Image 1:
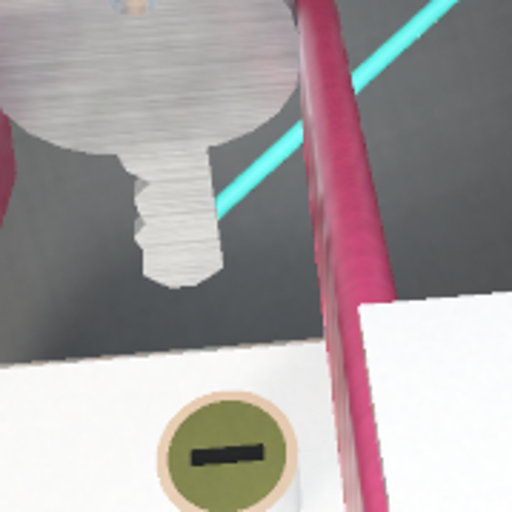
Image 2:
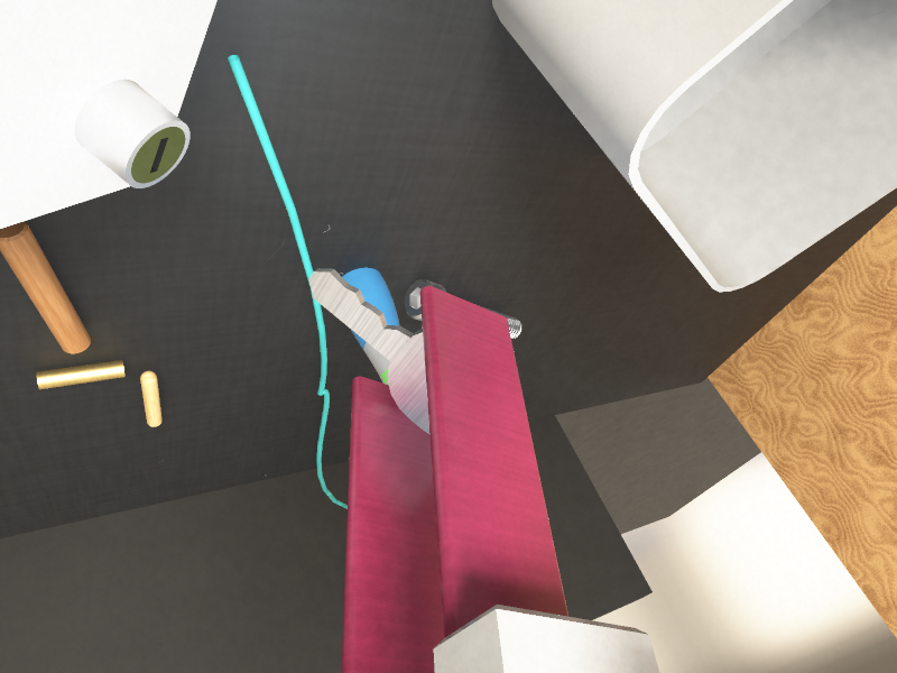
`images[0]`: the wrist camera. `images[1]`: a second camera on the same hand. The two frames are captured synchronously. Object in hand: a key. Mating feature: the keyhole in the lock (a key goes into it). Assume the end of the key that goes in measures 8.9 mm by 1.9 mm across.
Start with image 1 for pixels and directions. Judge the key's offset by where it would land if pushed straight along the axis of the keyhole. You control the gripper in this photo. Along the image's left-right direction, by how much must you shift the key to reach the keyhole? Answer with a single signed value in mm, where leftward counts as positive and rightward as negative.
-2 mm
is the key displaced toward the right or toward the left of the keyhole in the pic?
toward the left
